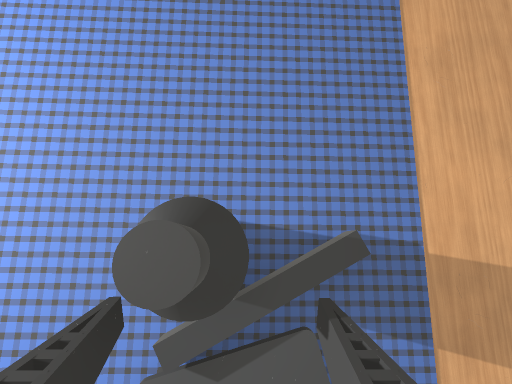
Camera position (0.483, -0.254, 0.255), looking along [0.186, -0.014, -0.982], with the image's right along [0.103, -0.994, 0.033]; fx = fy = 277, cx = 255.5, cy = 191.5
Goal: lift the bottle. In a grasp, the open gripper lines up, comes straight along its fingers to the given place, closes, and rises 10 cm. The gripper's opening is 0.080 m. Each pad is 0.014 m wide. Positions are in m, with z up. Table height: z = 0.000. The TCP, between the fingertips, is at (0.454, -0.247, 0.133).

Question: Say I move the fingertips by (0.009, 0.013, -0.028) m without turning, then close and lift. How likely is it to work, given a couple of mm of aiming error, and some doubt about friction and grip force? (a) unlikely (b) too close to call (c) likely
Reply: c

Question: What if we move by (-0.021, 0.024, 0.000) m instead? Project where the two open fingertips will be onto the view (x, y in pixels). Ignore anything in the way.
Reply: (52, 363) and (255, 363)

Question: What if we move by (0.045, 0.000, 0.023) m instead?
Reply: (118, 194) and (341, 198)

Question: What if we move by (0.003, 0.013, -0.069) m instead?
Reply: (150, 280) and (272, 281)
